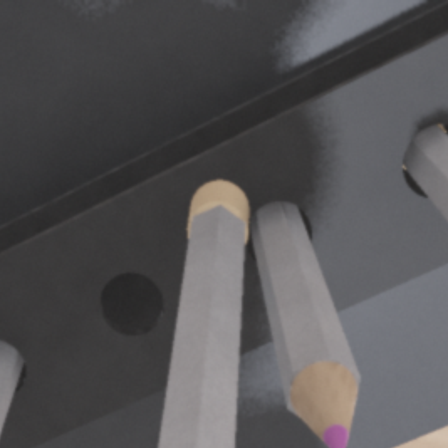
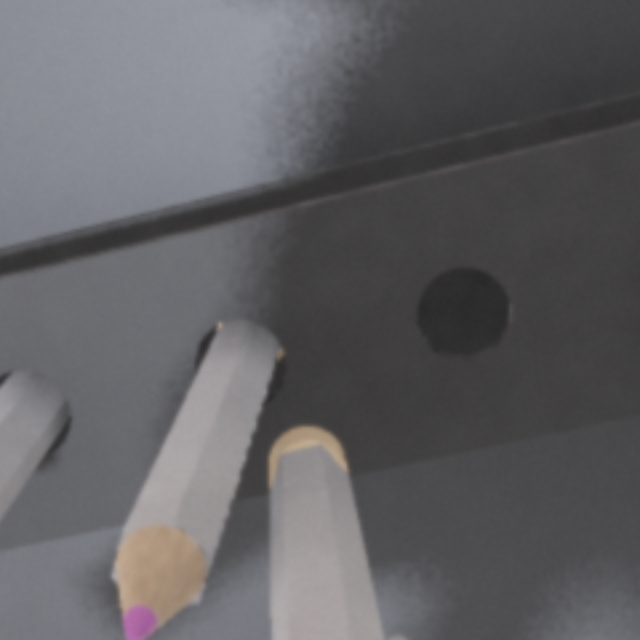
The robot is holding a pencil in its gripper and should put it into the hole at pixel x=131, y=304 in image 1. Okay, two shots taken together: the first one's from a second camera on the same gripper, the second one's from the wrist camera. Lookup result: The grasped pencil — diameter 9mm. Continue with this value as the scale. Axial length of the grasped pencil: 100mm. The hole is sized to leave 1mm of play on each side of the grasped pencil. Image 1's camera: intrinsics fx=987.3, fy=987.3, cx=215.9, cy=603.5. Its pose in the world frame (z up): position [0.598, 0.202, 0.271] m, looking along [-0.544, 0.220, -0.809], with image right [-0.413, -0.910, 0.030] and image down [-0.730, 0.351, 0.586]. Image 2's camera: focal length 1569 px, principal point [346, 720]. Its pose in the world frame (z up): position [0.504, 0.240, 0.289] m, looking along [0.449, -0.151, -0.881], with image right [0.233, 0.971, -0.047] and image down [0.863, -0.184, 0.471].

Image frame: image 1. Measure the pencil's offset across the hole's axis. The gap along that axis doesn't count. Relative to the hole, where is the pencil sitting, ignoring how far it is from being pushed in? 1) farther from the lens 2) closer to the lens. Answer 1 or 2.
2

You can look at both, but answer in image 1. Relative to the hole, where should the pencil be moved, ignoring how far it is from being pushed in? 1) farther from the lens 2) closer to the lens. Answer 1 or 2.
1

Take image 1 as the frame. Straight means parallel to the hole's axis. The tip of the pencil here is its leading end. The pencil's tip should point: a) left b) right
a

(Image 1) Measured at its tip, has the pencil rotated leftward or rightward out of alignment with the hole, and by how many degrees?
Rightward, 4°

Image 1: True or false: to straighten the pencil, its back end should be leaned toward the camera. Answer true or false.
true

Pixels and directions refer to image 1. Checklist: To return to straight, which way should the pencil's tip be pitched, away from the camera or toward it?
The tip should be pitched 8° away from the camera.
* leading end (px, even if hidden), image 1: [220, 207]
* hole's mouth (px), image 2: [463, 315]
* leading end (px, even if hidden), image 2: [306, 462]
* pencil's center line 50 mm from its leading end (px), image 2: [320, 585]
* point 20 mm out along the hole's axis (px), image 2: [467, 360]
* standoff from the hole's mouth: 10 mm
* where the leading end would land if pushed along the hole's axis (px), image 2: [312, 437]
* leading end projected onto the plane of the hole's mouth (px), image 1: [218, 192]

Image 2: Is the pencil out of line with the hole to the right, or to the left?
left

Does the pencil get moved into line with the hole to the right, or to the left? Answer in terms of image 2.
right
